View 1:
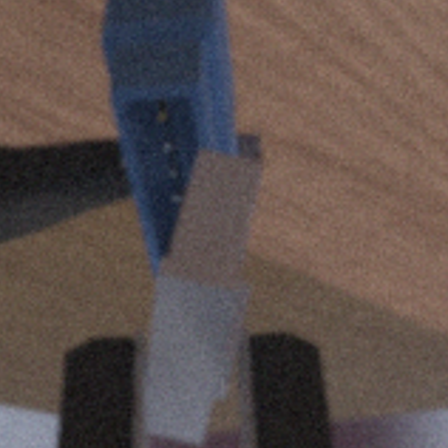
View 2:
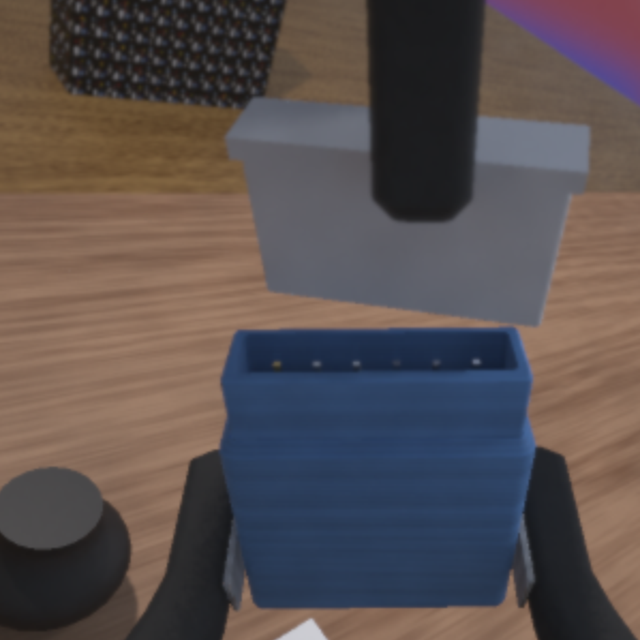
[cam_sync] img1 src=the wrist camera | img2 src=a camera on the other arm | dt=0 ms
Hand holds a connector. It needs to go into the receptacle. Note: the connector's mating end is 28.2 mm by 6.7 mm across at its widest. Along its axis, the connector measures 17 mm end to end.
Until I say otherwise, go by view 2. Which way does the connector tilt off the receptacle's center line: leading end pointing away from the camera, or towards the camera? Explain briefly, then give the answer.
Leading end at [404, 289]
10 mm back along its center line: [406, 207]
If it were straight, that would be at [406, 196]
The difference has a component of 8.5 px towards the camera
At about 4.25 px/mm, that's 8.5 / 4.25 = 2.0 mm
Its back end leans asin(2.0 / 10) = 12° that way, so its leading end points away from the camera
Final answer: away

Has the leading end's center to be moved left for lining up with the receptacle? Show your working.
Leading end at [404, 289], receptacle at [376, 351]
Gap along the axis ≈ 4.8 mm
Pushed straight in, it lands at [403, 328]
Its miss has a component of 27.3 px right
Scale that way ≈ 9.41 px/mm
Offset = 27.3 / 9.41 = 2.9 mm
Final answer: yes

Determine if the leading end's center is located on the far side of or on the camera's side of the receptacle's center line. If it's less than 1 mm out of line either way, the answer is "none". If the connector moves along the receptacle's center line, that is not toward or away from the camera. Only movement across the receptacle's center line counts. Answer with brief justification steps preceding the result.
View 2: leading end at [404, 289], receptacle at [376, 351]
View 1: leading end at [216, 242], receptacle at [175, 196]
Let g be the gap along the axis, d the offset away from view 2's camera, and s the offset to the right in view 2
s ≈ 2.9 mm
In view 2 it looks 6.4 mm out along the axis: 0.82 g + 0.58 d - 0.02 s = 6.4
In view 1 it looks 4.8 mm across the axis (right is positive): 0.99 d + 0.13 s = 4.8
Solving: g = 4.7 mm, d = 4.5 mm
Final answer: far side

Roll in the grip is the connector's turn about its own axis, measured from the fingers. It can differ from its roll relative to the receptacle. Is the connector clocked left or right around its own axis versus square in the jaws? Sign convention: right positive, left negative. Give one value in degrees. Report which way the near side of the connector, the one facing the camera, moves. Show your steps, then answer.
Across its leading end, its midline runs from [275, 272] to [541, 307]
Square in the fingers, that would run from [272, 282] to [541, 296]
So it's rolled about 6° left
Final answer: -6

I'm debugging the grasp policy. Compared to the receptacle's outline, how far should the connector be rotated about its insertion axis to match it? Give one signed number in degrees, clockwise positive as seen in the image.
-13°

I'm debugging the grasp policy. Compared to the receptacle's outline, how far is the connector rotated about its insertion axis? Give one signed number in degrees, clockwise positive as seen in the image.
13°
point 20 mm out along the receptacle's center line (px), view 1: [170, 341]
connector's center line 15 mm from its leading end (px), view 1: [187, 351]
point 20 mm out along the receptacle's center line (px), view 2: [374, 157]
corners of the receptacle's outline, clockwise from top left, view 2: [244, 333], [508, 331], [519, 370], [233, 373]
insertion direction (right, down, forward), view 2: [0.01, 0.78, 0.63]
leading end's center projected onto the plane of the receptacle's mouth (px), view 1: [215, 211]

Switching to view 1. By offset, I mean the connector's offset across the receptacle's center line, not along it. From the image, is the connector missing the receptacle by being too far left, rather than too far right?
No

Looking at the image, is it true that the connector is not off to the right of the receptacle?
No

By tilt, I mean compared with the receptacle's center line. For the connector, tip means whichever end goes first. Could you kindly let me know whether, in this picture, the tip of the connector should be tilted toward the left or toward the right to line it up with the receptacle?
The tip should be tilted toward the left.

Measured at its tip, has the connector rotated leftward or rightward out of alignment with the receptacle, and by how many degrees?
Rightward, 11°
